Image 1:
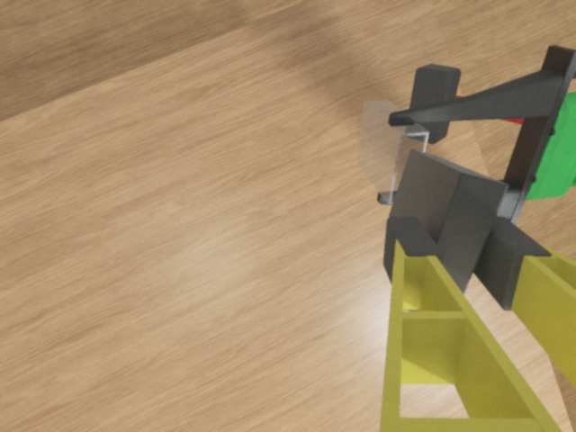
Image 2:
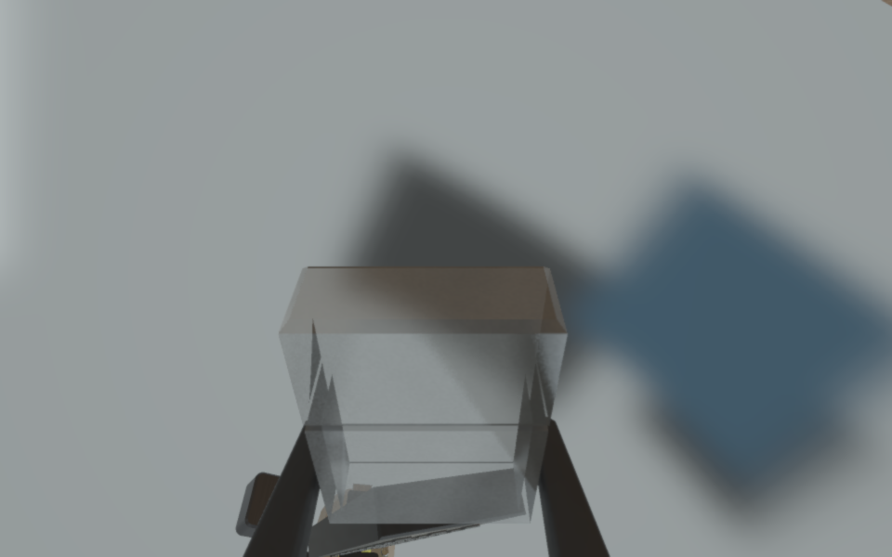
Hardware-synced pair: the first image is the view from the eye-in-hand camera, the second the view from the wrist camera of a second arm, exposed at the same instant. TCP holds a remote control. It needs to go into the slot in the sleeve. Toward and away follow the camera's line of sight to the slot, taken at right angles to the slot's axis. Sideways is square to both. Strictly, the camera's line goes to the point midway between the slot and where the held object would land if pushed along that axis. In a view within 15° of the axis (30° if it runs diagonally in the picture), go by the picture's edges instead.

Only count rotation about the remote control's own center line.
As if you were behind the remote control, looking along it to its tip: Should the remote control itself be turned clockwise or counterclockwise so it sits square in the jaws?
counterclockwise
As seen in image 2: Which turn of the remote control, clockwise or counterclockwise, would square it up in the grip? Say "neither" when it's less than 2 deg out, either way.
clockwise
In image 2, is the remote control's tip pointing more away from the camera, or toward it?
toward
